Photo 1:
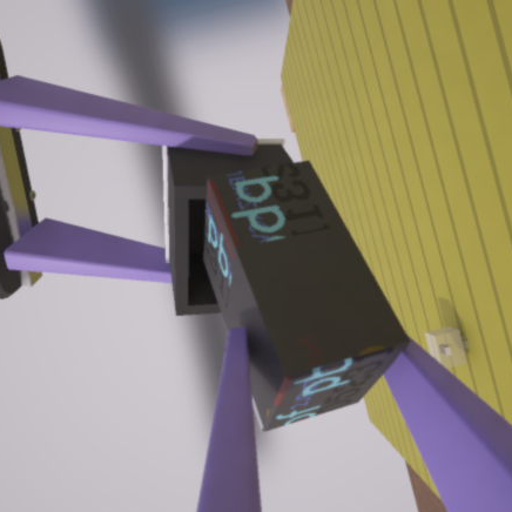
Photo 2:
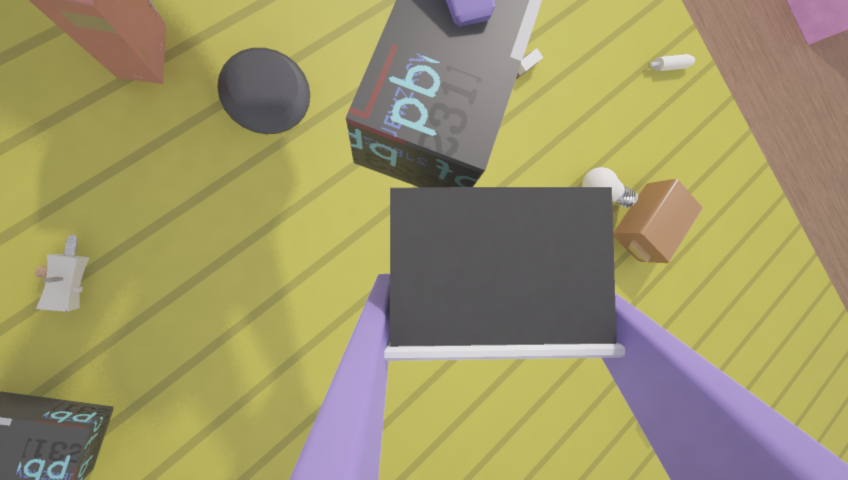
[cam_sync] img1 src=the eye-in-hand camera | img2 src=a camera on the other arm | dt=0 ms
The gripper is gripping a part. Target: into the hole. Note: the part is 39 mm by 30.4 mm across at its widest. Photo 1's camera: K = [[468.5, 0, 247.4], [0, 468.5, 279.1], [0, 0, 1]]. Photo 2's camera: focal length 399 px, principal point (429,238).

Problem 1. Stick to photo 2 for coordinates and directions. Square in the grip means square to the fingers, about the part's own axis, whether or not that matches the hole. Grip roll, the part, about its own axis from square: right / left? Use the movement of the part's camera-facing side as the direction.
left
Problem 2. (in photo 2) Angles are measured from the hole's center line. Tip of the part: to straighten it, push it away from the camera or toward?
Away
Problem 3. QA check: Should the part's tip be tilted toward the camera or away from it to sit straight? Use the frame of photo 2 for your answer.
The tip should be tilted 11° away from the camera.
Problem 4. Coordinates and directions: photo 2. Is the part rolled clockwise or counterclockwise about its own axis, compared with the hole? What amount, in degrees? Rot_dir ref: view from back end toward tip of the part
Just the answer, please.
counterclockwise, 4°
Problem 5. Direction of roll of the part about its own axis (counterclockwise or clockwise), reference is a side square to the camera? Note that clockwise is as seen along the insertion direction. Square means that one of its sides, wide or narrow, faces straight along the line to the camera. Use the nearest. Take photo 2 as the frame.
clockwise
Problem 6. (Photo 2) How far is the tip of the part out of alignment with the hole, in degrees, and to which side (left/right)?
19 degrees, left
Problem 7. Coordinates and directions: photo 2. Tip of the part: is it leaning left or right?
Left.
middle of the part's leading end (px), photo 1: (251,212)
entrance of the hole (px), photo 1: (238,254)
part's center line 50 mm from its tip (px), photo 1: (312,353)
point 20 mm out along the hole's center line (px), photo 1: (249,288)
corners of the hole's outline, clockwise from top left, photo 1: (188,199), (294,197), (279,300), (188,306)
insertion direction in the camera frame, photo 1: [-0.20, -0.59, 0.79]
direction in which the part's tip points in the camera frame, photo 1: [-0.31, -0.81, 0.50]
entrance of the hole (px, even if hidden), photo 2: (485,200)
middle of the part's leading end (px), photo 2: (410,167)
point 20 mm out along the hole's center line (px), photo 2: (484,134)
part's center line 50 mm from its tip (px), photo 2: (462,31)
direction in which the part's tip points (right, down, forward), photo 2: [-0.32, 0.92, -0.22]
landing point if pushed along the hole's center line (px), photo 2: (410,201)
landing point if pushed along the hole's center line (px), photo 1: (245,198)
